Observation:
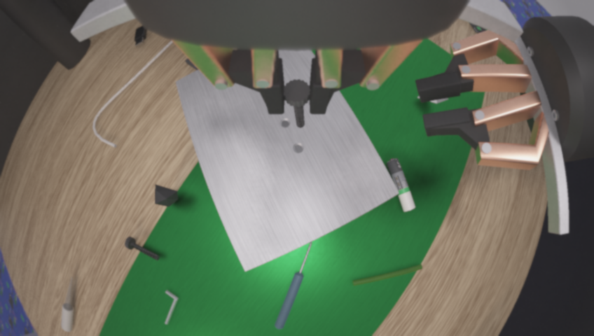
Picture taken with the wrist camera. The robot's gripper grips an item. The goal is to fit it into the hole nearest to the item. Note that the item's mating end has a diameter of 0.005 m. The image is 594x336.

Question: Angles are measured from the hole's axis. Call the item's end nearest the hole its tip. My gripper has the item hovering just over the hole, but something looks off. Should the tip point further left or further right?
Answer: Further left.
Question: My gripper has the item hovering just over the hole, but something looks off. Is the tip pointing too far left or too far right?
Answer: Too far right.
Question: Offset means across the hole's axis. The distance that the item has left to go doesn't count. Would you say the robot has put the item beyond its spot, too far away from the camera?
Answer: Yes
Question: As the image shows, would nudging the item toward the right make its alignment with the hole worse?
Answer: Yes
